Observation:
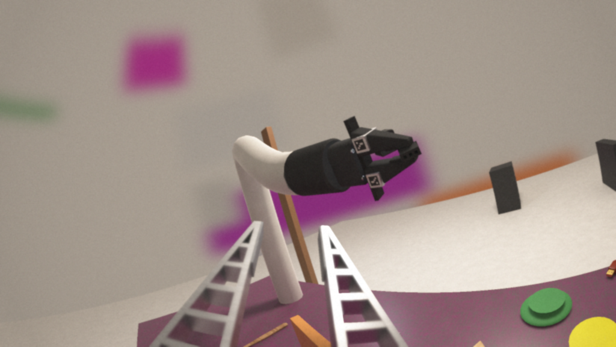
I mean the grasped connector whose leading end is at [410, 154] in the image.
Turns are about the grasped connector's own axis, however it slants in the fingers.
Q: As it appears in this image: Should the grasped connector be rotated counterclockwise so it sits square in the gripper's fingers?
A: no
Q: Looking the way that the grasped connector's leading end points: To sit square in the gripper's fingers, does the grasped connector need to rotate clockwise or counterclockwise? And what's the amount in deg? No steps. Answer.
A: counterclockwise, 6°
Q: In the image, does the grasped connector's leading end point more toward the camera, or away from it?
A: toward
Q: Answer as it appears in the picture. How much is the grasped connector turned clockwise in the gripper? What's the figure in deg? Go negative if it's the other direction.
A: -6
